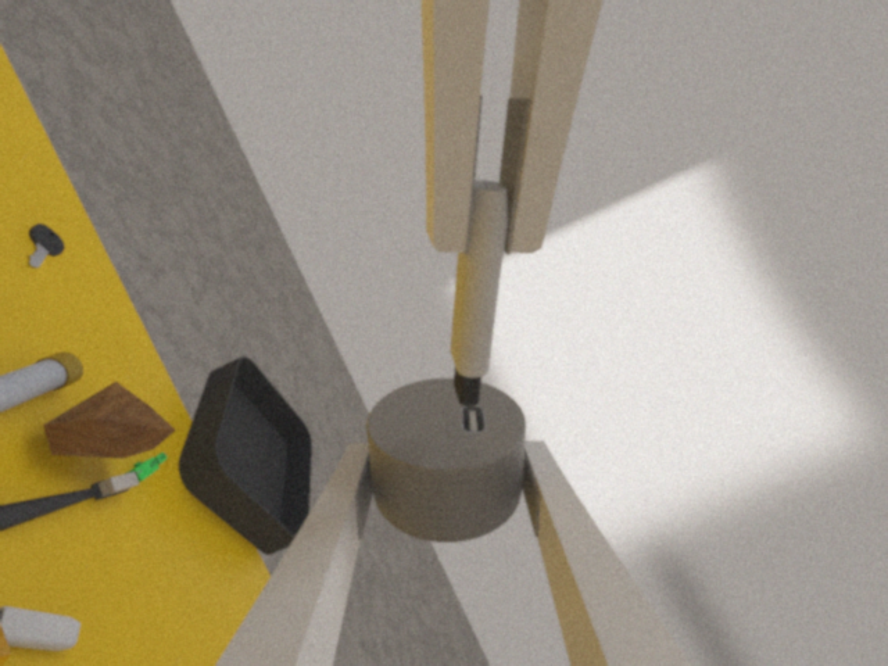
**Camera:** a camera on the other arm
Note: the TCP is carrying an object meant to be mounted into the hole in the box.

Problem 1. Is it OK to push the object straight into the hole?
No. Tilt the object's tail end 5 degrees left and 2 degrees away from the camera, pivoting on its leading end. Turn it 8 degrees clockwise, as seen from its tail end. Shift the object 2.1 mm right and 4.7 mm away from the camera. Then push it straight in.
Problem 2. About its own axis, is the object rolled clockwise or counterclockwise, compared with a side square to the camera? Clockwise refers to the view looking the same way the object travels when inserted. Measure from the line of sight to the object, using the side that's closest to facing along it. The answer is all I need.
Counterclockwise
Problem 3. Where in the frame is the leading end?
(465, 393)
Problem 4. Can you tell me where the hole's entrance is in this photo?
(473, 418)
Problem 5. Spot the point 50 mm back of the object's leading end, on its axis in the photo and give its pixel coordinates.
(486, 189)
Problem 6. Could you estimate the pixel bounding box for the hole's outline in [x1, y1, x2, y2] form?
[462, 406, 485, 432]
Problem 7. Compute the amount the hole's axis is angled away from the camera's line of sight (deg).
55 degrees
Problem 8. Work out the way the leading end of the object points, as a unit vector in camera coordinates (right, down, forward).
[-0.06, 0.89, 0.46]
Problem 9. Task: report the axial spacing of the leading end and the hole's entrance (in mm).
10.8 mm
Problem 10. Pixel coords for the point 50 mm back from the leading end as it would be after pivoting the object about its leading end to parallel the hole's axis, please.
(466, 187)
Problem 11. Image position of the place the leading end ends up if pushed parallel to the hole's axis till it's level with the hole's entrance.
(465, 428)
